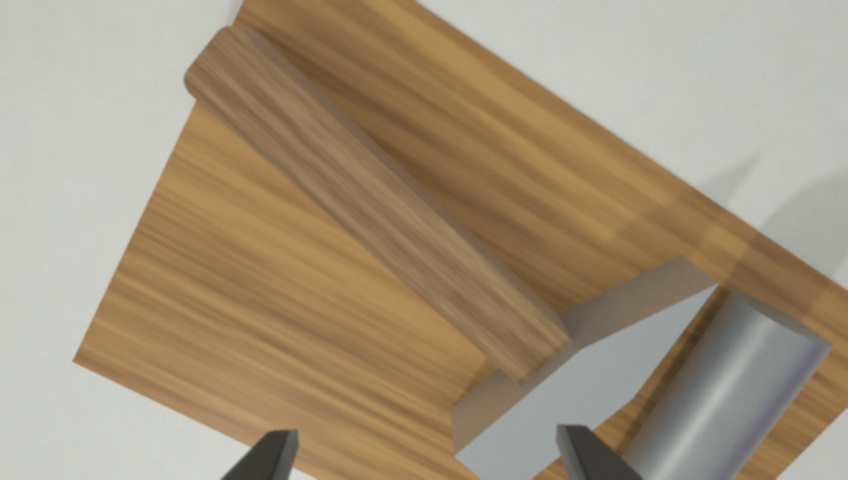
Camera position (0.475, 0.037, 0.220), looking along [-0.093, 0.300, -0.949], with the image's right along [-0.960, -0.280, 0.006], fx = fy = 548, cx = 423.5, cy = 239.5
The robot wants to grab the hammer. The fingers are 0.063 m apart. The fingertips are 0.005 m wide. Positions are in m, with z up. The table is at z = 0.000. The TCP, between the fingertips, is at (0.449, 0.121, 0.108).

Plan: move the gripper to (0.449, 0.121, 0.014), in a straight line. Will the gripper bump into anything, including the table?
Yes.

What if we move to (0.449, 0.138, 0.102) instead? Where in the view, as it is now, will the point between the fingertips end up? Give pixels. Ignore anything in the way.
(408, 472)

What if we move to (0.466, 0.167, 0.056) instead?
(343, 432)

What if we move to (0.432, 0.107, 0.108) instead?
(511, 403)

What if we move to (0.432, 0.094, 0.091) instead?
(518, 326)
